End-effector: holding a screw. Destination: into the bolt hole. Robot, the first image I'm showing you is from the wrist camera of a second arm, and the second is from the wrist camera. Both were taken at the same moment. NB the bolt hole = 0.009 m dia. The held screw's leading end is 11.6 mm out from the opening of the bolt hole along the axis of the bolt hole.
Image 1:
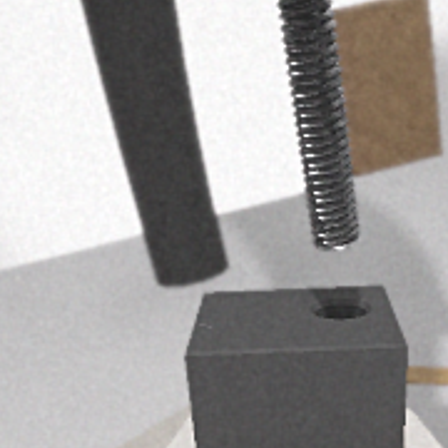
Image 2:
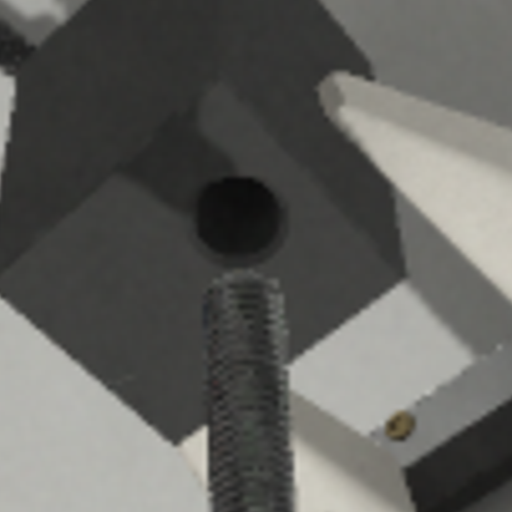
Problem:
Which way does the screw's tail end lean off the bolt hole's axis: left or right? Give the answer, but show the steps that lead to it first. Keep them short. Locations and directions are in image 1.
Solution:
Tip at [336, 241]
30 mm back along its center line: [308, 30]
If it were straight, that would be at [335, 23]
The difference has a component of 26.3 px left
At about 7.36 px/mm, that's 26.3 / 7.36 = 3.6 mm
Its tail end leans asin(3.6 / 30) = 7° that way, so its tip points right
Answer: left
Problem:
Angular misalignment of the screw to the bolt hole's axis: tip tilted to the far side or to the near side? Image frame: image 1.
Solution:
far side
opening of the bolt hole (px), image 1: [340, 308]
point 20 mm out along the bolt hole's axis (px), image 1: [340, 184]
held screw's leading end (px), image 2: [243, 299]
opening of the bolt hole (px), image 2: [237, 222]
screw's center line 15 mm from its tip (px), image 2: [248, 420]
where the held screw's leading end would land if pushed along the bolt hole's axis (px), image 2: [240, 234]
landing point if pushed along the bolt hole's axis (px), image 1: [337, 311]
